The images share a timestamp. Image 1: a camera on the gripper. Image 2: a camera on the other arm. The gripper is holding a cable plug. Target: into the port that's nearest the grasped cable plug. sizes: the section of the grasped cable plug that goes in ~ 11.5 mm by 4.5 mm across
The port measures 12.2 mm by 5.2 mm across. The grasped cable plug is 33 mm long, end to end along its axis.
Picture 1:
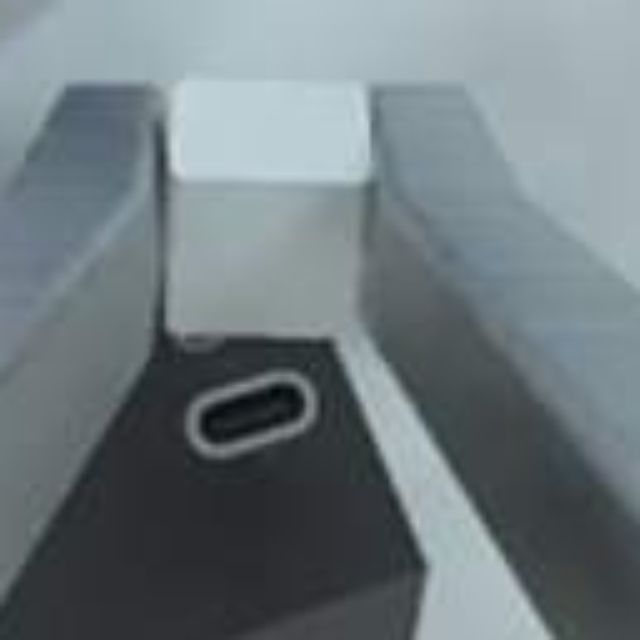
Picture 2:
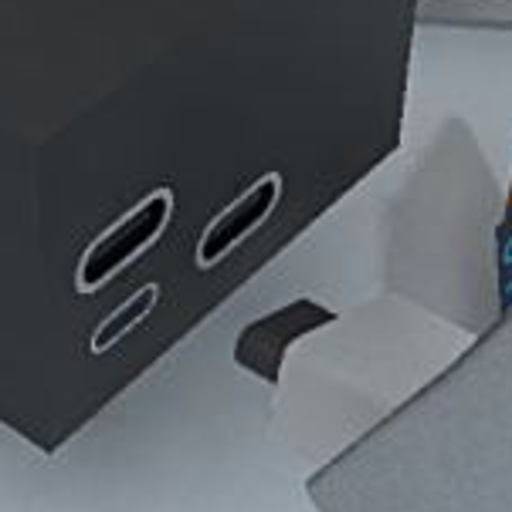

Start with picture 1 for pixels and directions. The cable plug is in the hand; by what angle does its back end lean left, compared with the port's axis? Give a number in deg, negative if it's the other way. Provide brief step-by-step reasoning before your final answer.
Leading end at [254, 321]
30 mm back along its center line: [269, 151]
If it were straight, that would be at [257, 128]
The difference has a component of 12.1 px right
At about 11.62 px/mm, that's 12.1 / 11.62 = 1.0 mm
Its back end leans asin(1.0 / 30) = 2° that way, so its leading end points left
=> -2
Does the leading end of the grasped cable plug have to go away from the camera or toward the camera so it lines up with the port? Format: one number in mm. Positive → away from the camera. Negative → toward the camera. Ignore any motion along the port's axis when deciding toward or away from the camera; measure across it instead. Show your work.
Picture 1: leading end at [254, 321], port at [251, 413]
Picture 2: leading end at [270, 329], port at [124, 240]
Let g be the gap along the axis, d the offset away from picture 1's camera, and s the offset to the right in picture 1
s ≈ 0.1 mm
In picture 1 it looks 8.4 mm out along the axis: 0.48 g + 0.88 d = 8.4
In picture 2 it looks 15.9 mm out along the axis: 0.89 g + 0.26 d - 0.38 s = 15.9
Solving: g = 18.0 mm, d = -0.3 mm
=> 0.3
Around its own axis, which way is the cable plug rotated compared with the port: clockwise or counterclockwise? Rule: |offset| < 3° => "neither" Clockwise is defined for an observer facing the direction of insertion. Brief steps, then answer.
Across its leading end, its midline runs from [197, 320] to [311, 323]
Matched to the port, that would run from [199, 338] to [307, 305]
So it's rolled about 19° clockwise
=> clockwise
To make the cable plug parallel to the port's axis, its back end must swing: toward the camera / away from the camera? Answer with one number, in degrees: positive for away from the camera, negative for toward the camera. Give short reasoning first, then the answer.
Leading end at [254, 321]
30 mm back along its center line: [269, 151]
If it were straight, that would be at [257, 128]
The difference has a component of 22.0 px toward the camera
At about 9.42 px/mm, that's 22.0 / 9.42 = 2.3 mm
Its back end leans asin(2.3 / 30) = 4° that way, so its leading end points away from the camera
=> 4
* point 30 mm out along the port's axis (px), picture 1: [254, 248]
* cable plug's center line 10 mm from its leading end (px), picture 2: [357, 377]
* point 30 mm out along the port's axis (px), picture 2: [375, 396]
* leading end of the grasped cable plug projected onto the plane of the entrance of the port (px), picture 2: [124, 238]
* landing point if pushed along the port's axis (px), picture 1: [252, 415]
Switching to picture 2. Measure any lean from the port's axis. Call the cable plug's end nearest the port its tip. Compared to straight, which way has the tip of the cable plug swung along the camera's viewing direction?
Away from the camera
